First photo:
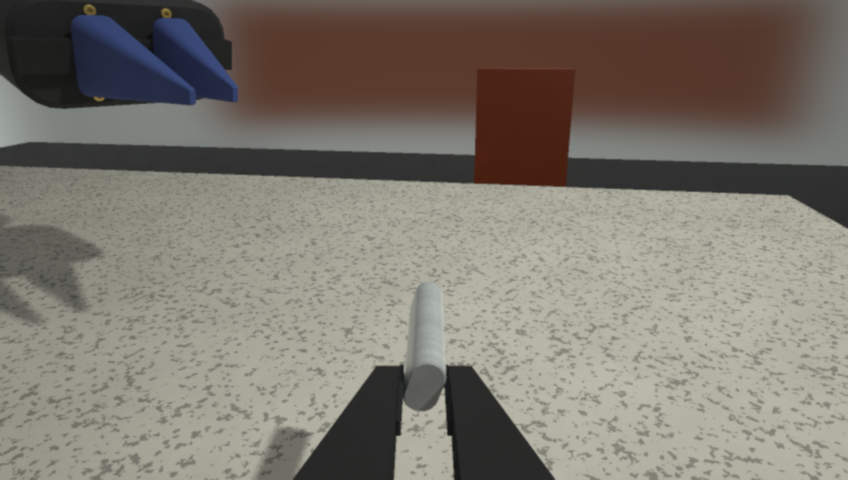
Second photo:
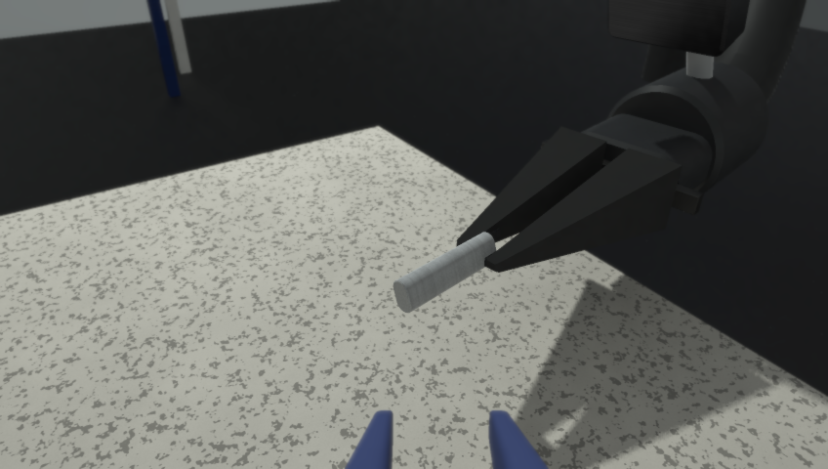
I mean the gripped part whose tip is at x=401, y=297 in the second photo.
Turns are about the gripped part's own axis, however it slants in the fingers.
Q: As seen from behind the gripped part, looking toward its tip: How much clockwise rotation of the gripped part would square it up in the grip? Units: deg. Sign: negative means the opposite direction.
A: -18
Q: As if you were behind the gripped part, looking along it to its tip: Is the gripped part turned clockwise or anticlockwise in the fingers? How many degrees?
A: 18° clockwise
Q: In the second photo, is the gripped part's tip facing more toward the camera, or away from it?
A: toward
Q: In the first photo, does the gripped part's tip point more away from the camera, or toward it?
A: away
